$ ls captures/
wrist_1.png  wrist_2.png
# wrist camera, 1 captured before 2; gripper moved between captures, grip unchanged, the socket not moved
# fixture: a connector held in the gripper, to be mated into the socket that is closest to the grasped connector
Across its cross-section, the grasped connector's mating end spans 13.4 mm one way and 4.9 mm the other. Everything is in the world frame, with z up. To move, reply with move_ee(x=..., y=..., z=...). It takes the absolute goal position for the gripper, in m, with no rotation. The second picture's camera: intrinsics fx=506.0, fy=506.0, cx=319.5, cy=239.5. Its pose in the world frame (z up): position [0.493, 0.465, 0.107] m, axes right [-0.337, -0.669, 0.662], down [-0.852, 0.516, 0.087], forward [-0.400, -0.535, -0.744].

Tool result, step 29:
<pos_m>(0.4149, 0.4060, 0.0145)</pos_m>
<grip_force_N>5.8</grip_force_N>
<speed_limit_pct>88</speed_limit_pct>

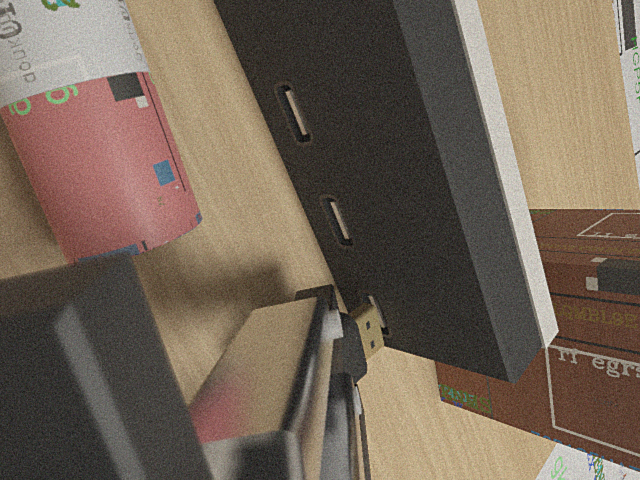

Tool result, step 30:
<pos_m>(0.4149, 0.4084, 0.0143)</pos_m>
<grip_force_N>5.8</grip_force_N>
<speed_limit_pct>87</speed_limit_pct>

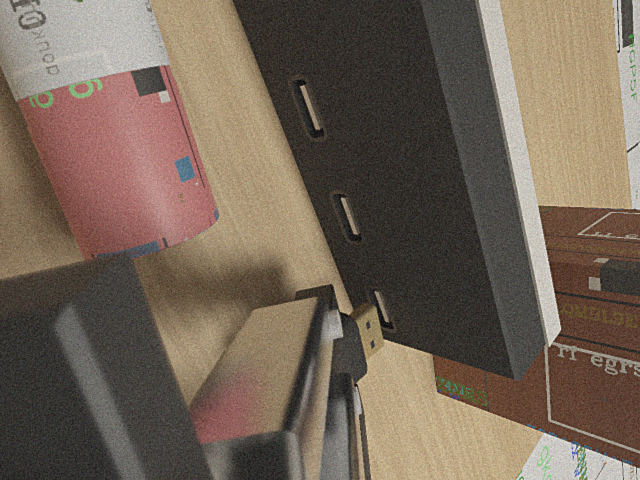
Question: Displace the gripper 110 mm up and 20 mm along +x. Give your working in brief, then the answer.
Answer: Now at (0.4149, 0.4084, 0.0143)
Move by (0.0200, 0.0000, 0.1100)
x: 0.4149 + 0.0200 = 0.4349
y: 0.4084 + 0.0000 = 0.4084
z: 0.0143 + 0.1100 = 0.1243
Final answer: move_ee(x=0.4349, y=0.4084, z=0.1243)
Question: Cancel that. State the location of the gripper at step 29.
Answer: (0.4149, 0.4060, 0.0145)
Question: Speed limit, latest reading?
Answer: 87%
